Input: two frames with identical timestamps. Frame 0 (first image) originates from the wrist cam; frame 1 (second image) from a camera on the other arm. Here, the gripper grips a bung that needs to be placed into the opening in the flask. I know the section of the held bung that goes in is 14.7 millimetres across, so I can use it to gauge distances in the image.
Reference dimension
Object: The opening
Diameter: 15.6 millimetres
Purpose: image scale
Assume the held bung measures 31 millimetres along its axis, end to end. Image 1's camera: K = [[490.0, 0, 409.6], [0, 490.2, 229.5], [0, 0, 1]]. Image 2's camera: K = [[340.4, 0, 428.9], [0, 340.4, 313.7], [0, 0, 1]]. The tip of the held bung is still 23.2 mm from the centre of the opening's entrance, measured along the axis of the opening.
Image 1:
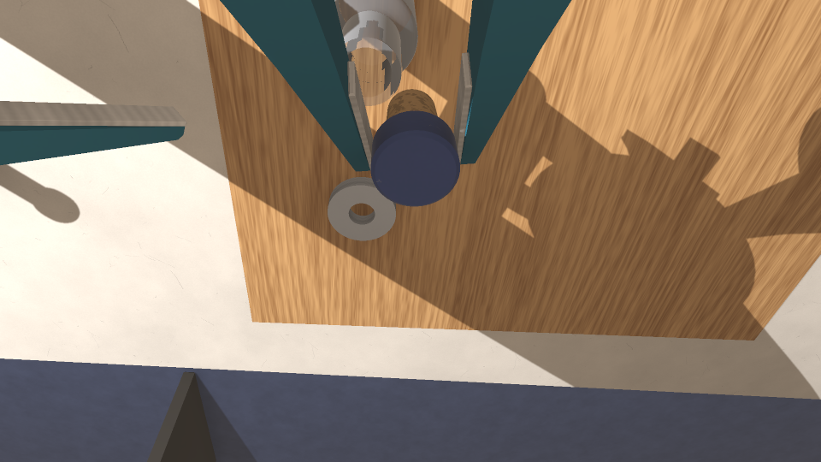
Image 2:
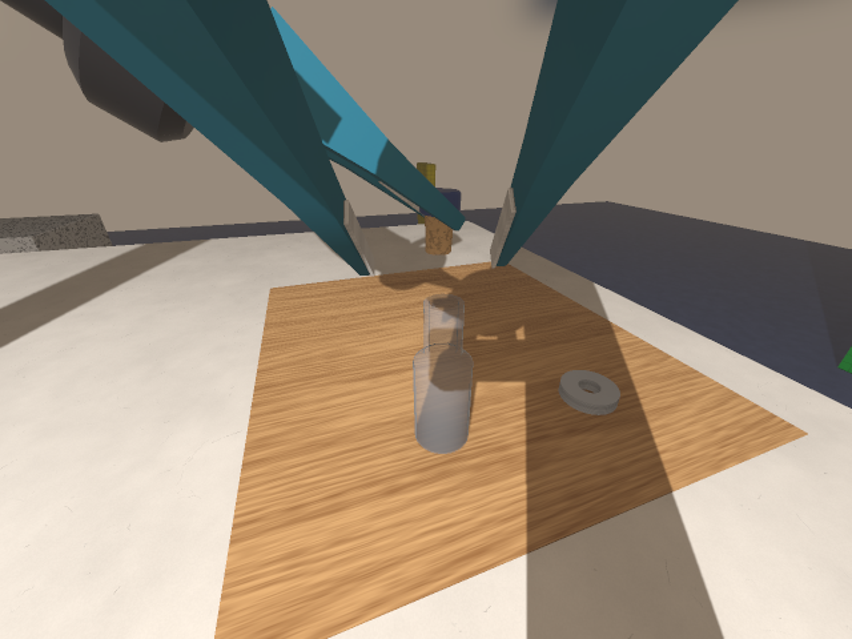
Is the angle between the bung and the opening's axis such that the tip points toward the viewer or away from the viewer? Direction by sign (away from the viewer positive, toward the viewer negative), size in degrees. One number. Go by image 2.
-1
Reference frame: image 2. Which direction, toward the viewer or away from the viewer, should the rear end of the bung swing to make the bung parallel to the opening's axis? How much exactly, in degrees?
1 degree toward
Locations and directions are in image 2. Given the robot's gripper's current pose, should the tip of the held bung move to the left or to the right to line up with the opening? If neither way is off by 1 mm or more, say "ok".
right
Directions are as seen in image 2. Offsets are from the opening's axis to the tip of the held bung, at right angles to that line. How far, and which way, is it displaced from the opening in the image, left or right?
3.5 mm left
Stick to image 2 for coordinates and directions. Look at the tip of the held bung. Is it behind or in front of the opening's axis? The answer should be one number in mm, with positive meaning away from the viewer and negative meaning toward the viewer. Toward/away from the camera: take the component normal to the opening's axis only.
13.1
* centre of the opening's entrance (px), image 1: (366, 73)
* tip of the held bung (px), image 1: (411, 112)
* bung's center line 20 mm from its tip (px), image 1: (414, 148)
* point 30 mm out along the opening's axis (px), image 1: (361, 113)
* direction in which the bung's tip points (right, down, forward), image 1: [-0.03, -0.63, 0.77]
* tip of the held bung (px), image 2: (438, 251)
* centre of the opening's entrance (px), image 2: (444, 302)
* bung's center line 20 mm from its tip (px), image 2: (439, 212)
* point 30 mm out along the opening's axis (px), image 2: (445, 245)
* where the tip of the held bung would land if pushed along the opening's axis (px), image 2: (437, 292)
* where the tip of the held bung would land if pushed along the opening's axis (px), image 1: (409, 81)
